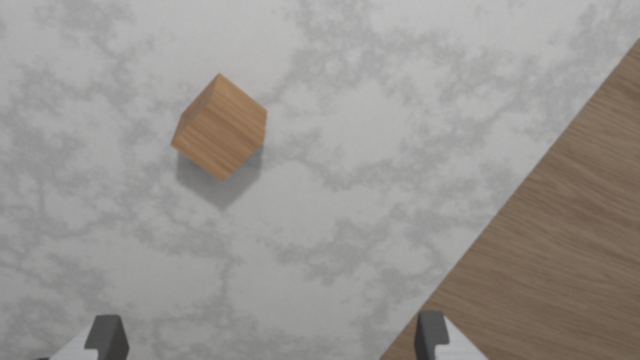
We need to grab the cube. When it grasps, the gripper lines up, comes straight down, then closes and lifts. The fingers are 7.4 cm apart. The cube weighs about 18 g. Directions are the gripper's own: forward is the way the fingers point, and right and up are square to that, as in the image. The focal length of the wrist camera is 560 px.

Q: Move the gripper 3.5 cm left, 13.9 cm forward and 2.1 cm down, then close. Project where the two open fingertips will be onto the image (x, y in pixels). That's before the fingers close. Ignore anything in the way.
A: (137, 131) and (292, 130)

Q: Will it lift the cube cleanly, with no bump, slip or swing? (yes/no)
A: yes

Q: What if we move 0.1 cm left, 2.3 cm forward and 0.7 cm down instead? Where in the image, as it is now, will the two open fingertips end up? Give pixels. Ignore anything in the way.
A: (148, 284) and (397, 281)
